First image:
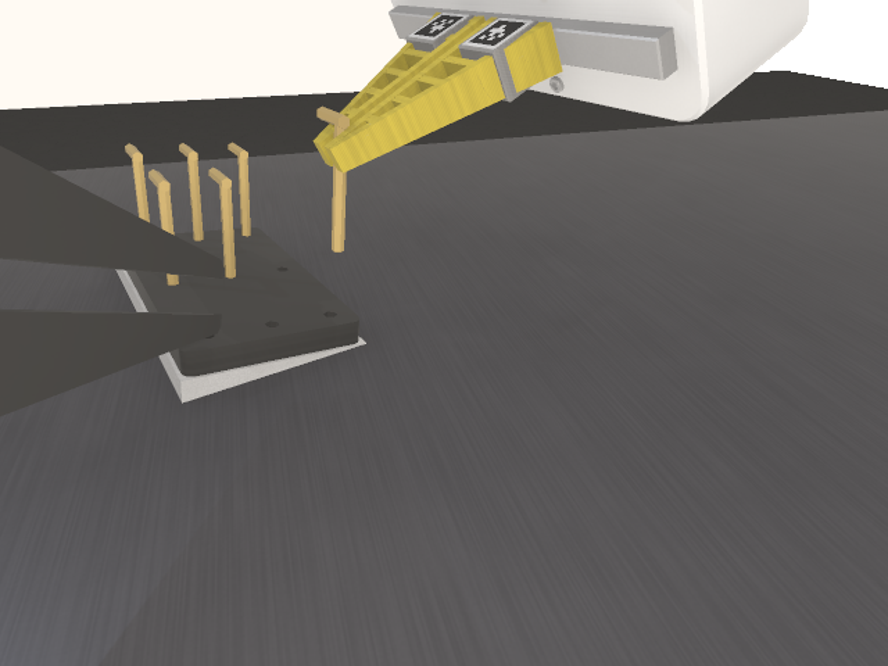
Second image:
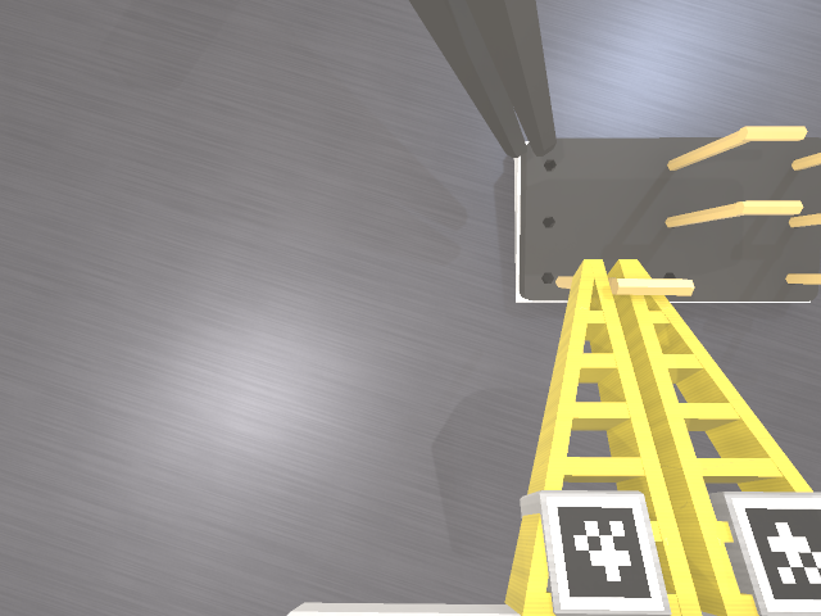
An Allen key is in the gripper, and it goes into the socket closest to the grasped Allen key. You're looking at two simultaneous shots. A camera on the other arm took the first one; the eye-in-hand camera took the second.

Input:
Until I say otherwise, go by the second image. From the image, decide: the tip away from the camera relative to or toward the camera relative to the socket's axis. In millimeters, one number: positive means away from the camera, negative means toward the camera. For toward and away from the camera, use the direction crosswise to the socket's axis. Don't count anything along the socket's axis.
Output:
-3

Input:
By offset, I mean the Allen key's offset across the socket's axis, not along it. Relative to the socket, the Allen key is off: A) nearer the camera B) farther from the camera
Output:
A

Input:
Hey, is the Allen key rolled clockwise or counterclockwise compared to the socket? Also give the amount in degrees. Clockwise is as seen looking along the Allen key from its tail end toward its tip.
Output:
Hard to tell from this view: somewhere between 6° clockwise and 22° counterclockwise. I'd look again from closer, or from another side.
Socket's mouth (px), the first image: (330, 314)
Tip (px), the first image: (337, 250)
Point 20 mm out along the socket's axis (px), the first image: (331, 257)
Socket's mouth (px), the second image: (547, 278)
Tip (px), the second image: (561, 281)
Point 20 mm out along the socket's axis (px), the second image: (567, 279)
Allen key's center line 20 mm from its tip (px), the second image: (588, 283)
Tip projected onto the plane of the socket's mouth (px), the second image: (539, 280)
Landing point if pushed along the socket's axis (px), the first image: (336, 317)
